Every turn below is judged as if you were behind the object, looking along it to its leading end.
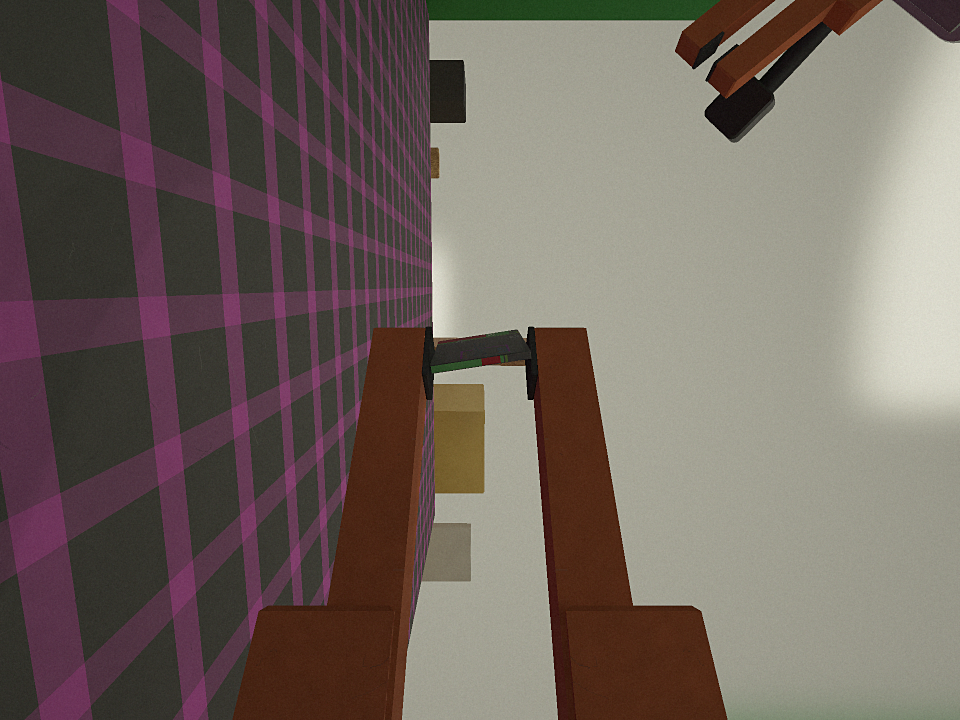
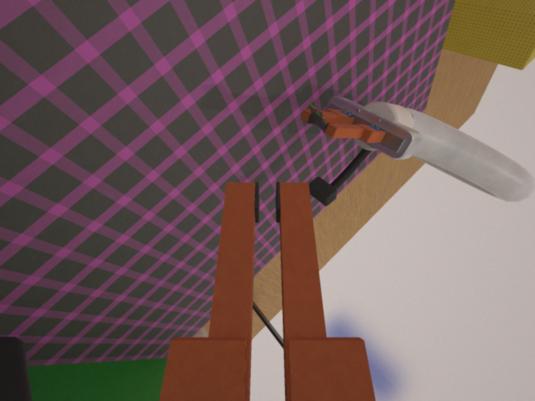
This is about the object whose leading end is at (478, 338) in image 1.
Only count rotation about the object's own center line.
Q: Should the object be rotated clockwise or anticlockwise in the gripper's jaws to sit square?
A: Clockwise
